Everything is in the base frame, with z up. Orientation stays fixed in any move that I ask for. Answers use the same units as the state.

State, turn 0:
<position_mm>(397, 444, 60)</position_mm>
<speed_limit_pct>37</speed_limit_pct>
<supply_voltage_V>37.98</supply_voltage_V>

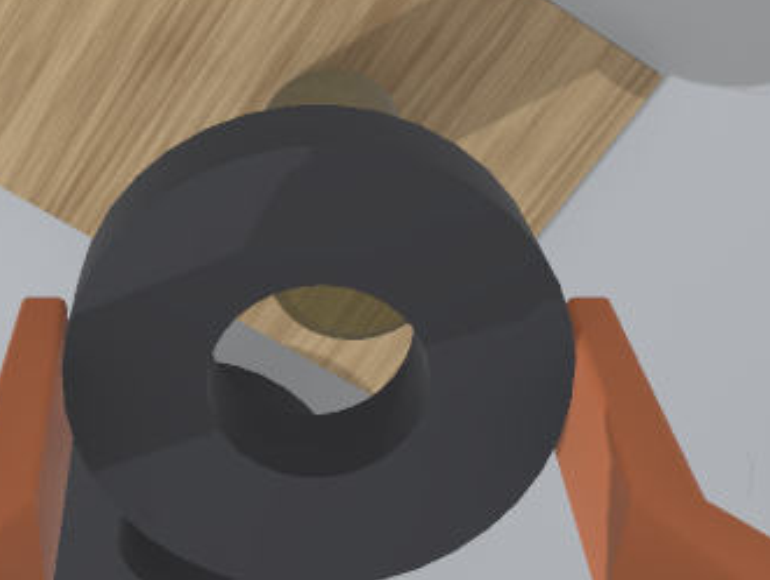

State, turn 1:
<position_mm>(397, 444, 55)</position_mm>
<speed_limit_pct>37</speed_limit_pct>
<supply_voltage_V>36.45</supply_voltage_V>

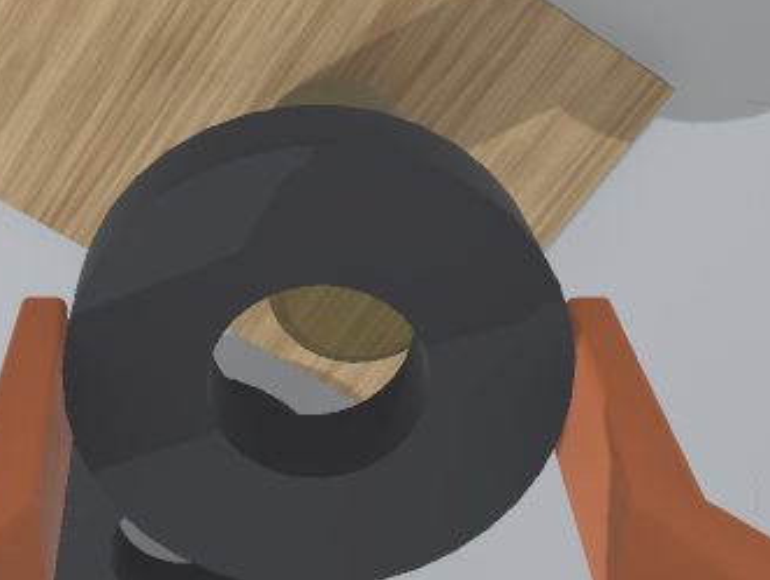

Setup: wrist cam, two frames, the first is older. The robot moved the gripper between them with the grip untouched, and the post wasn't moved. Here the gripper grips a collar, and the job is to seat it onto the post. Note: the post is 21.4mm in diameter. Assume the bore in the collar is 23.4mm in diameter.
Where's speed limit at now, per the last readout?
37%

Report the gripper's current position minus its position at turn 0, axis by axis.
(0, 0, -5)

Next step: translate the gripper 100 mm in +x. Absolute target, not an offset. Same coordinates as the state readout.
(497, 444, 55)

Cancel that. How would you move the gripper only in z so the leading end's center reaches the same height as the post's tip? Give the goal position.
(397, 444, 55)
